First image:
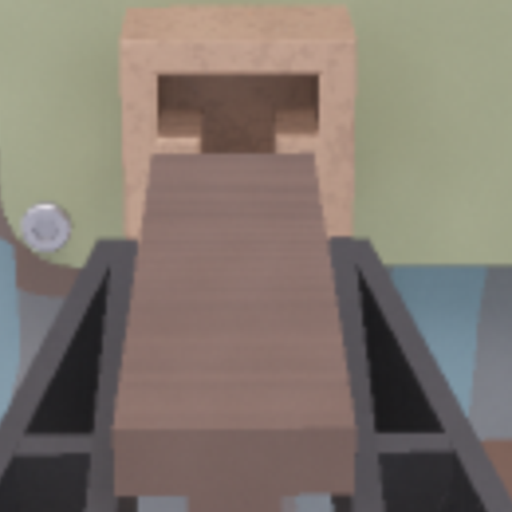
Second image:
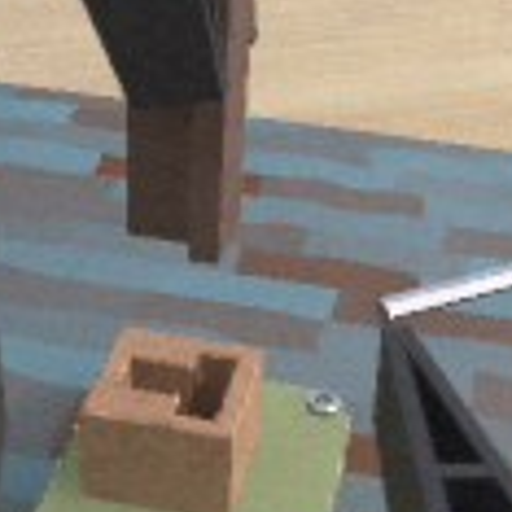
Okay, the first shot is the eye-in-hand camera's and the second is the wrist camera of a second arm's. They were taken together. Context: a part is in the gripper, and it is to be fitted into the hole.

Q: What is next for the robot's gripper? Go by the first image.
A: It's lined up and straight, so guide it straight in.
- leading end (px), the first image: [233, 230]
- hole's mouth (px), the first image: [238, 155]
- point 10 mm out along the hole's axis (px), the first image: [239, 181]
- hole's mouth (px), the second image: [175, 378]
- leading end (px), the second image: [180, 232]
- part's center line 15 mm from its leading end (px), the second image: [182, 141]
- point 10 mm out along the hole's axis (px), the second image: [176, 327]
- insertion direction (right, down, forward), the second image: [-0.03, 0.77, 0.63]
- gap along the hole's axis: 26.9 mm
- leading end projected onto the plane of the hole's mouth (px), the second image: [176, 376]
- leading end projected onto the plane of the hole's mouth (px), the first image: [231, 155]
